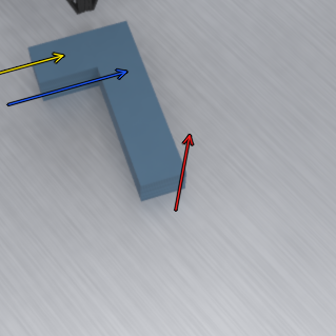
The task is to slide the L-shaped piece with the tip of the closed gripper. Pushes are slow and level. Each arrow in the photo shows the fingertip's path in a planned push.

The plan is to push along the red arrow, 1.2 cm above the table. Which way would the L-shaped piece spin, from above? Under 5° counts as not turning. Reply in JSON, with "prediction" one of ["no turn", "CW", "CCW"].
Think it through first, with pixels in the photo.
The push goes from (175, 210) to (189, 135).
In the photo, it goes mostly up.
The center of mass is at (116, 97).
The push's line passes right of the center of mass.
Pushing up, right of the center of mass, turns it counterclockwise.
Answer: {"prediction": "CCW"}
